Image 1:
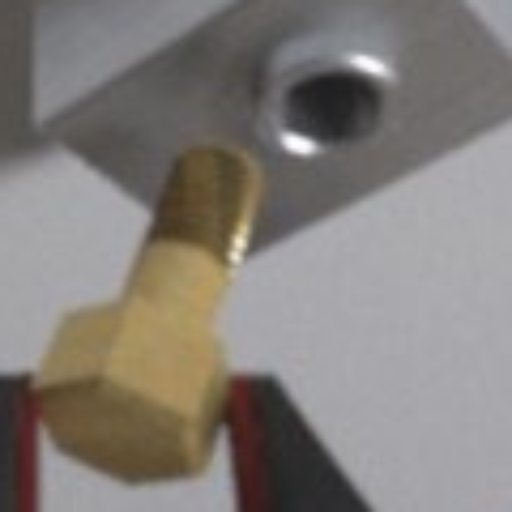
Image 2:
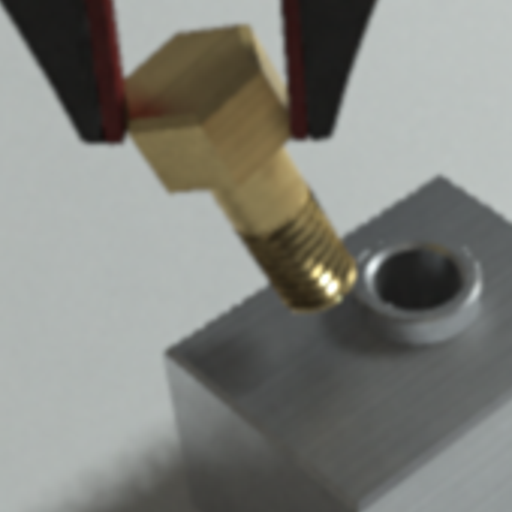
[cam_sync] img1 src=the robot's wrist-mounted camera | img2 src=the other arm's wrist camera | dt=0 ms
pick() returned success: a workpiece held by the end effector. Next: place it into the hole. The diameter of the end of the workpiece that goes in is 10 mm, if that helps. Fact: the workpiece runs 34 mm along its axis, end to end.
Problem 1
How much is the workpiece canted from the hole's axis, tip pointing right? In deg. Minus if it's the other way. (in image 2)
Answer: 21

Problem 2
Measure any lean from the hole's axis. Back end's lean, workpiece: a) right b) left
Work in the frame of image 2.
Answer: b

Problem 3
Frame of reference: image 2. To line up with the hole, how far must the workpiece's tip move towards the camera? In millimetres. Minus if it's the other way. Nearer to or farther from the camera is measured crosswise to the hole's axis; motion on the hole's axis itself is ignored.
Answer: -4.5

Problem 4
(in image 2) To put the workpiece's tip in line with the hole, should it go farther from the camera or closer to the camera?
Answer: Farther
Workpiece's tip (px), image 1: (219, 173)
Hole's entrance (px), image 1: (328, 113)
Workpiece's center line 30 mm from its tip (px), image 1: (129, 406)
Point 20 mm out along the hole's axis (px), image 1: (356, 266)
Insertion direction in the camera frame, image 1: [0.03, -0.77, 0.63]
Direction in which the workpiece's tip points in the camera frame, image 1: [0.38, -0.73, 0.57]
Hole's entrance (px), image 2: (416, 275)
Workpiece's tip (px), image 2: (319, 284)
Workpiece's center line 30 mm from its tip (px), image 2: (202, 98)
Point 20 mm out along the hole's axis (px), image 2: (411, 150)
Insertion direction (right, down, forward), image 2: [-0.02, 0.69, 0.72]
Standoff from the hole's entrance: 4.0 mm
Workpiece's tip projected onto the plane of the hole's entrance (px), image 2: (321, 308)
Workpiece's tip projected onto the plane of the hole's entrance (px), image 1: (216, 145)
